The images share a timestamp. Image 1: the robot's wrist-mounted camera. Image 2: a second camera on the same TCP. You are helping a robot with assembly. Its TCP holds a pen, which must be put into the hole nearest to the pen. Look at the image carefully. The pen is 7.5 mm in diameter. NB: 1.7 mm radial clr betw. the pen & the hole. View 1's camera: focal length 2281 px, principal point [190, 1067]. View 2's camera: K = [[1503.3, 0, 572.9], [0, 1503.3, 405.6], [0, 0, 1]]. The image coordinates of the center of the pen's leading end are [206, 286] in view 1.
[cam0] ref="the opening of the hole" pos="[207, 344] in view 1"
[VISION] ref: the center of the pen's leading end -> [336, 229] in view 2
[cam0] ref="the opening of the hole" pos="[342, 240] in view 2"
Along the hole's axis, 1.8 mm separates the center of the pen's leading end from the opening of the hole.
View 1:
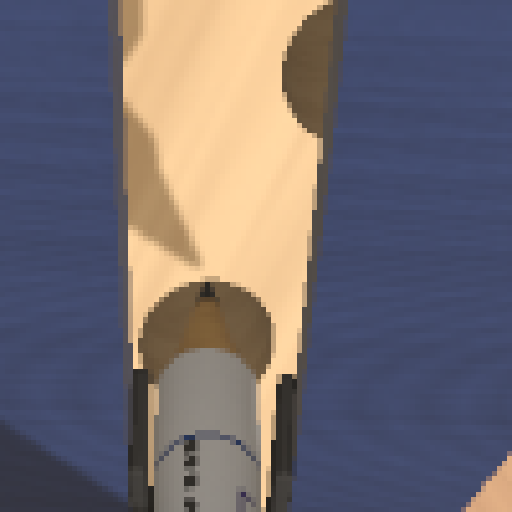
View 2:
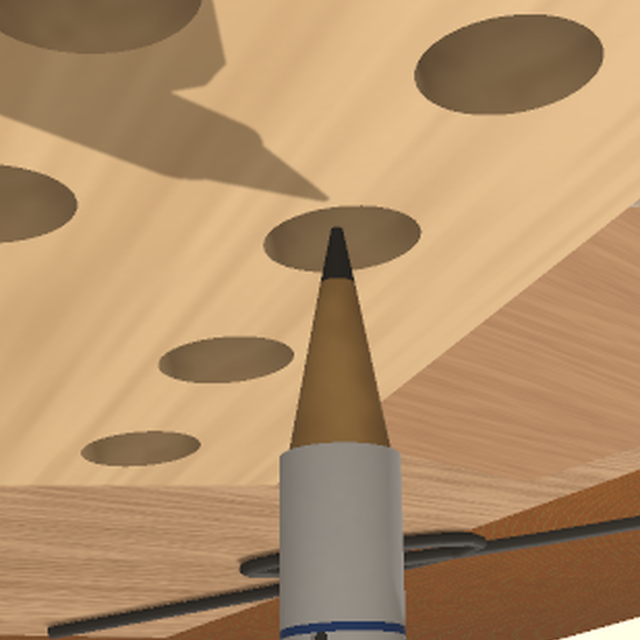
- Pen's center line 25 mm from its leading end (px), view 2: [342, 611]
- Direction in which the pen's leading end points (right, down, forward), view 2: [-0.06, -0.96, 0.27]
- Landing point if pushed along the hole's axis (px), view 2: [333, 204]
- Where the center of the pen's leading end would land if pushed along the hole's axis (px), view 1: [204, 275]
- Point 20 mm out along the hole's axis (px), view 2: [376, 519]
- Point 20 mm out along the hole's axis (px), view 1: [233, 479]
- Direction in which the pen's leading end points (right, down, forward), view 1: [0.00, -0.74, 0.67]
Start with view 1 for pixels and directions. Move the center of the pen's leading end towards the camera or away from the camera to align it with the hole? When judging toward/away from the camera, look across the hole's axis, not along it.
Away
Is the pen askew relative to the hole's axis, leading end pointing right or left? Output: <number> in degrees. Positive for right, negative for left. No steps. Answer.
5.9
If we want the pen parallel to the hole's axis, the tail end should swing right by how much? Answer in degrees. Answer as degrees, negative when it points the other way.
5.9
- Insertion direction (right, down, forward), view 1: [-0.09, -0.72, 0.69]
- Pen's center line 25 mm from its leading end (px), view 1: [207, 470]
